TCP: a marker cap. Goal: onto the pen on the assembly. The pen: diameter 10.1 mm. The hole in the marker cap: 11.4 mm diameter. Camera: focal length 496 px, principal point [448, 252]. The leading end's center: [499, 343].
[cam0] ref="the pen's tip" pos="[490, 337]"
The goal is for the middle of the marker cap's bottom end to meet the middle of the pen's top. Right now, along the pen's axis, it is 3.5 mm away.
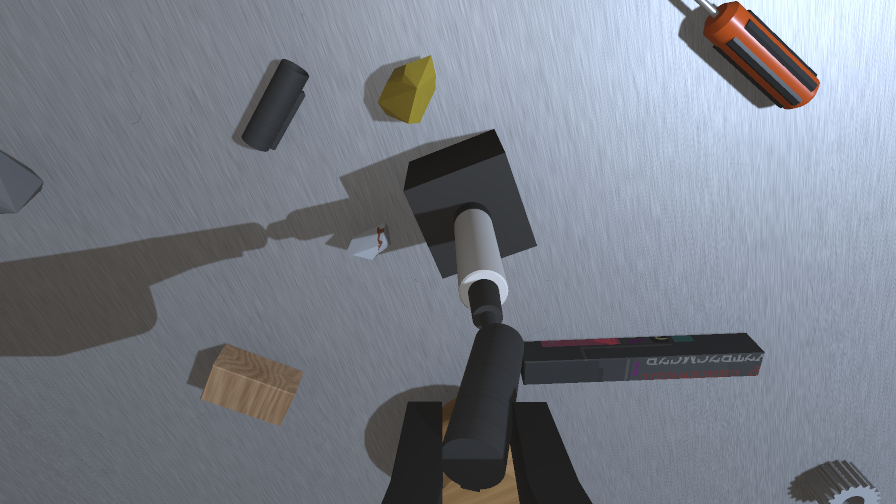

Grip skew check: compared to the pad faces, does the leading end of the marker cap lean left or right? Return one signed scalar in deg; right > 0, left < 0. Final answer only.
14
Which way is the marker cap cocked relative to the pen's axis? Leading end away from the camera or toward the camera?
away
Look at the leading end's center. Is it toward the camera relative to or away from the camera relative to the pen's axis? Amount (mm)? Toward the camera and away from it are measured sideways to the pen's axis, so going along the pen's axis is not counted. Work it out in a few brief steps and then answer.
Leading end at [499, 343], pen at [490, 337]
Gap along the axis ≈ 3.5 mm
Pushed straight on, it lands at [497, 335]
Its miss has a component of 0.9 px toward the camera
Scale that way ≈ 2.95 px/mm
Offset = 0.9 / 2.95 = 0.3 mm
So: toward, 0.3 mm
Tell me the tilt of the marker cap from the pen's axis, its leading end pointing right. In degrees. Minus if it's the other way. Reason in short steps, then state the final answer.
Leading end at [499, 343]
30 mm back along its center line: [481, 422]
If it were straight, that would be at [514, 427]
The difference has a component of 31.9 px left
At about 4.62 px/mm, that's 31.9 / 4.62 = 6.9 mm
Its tail end leans asin(6.9 / 30) = 13° that way, so its leading end points right
So: 13
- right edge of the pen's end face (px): [496, 337]
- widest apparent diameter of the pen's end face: 11 px
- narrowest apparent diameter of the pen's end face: 9 px
